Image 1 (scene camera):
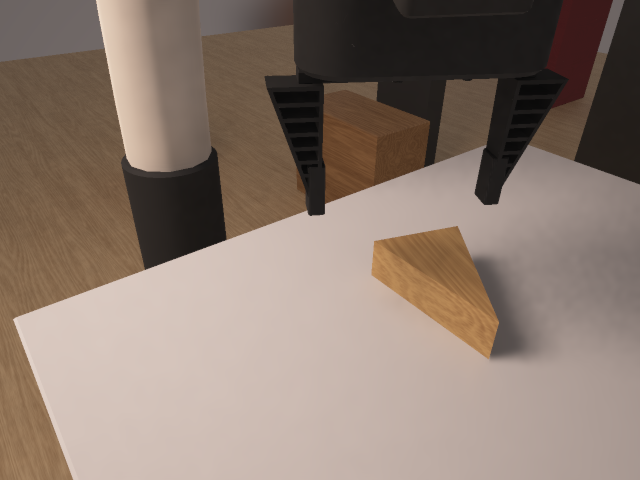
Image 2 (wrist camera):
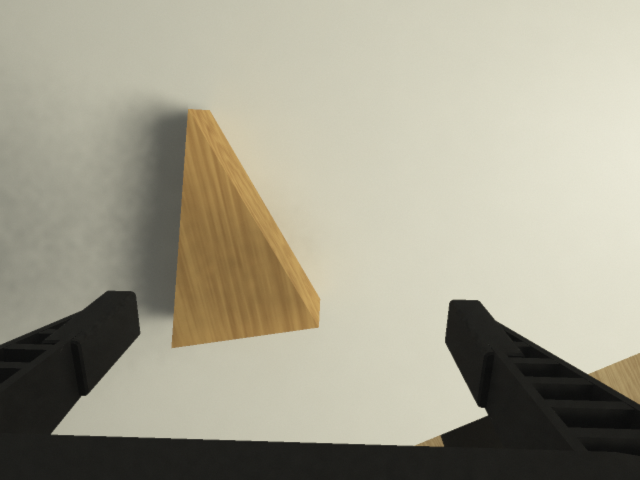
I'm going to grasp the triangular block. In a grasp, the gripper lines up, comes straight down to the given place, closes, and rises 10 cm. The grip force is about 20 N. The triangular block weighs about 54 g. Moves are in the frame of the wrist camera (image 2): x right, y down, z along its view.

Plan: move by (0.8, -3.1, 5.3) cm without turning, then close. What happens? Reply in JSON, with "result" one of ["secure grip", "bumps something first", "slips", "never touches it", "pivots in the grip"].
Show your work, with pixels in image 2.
Open fingertips: (209, 222) and (427, 227)
Their height above the table: 1.3 cm
Way in: a finger hits the triangular block at (194, 214).
Answer: {"result": "bumps something first"}

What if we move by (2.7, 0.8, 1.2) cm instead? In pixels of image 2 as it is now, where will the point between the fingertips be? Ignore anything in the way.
(373, 334)

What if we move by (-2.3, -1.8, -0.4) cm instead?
(213, 261)
